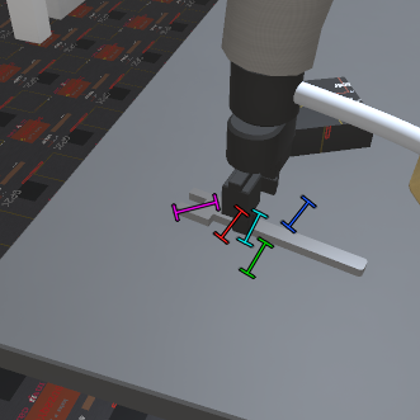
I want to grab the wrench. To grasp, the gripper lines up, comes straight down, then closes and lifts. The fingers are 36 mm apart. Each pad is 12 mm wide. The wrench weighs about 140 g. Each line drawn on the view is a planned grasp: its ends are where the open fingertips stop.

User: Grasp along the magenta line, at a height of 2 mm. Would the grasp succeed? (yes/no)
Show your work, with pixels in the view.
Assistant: Open fingertips: (175, 212) and (216, 202)
Way in: a finger hits the wrench at (216, 196).
Answer: no
